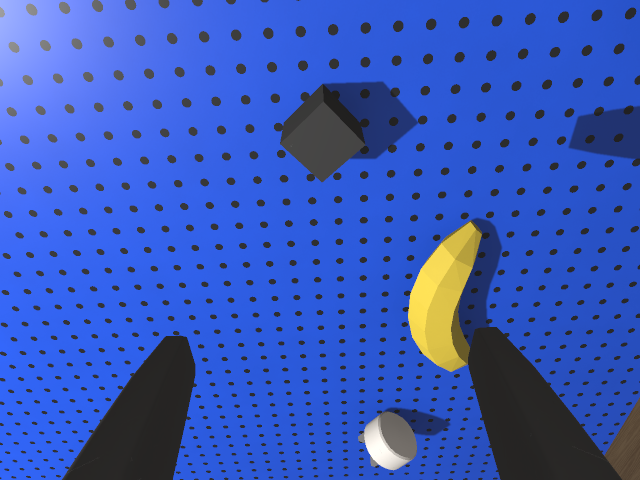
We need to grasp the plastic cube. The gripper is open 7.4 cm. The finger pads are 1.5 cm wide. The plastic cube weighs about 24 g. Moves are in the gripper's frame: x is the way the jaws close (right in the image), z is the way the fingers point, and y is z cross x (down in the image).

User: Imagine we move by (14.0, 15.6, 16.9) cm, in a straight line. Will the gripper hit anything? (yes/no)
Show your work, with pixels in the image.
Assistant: Path of the gripper's tip: (330, 348) to (508, 309)
Height above the table: 15.5 cm to -1.5 cm
After 19.9 cm, a finger hits the banana at (426, 322).
Answer: yes
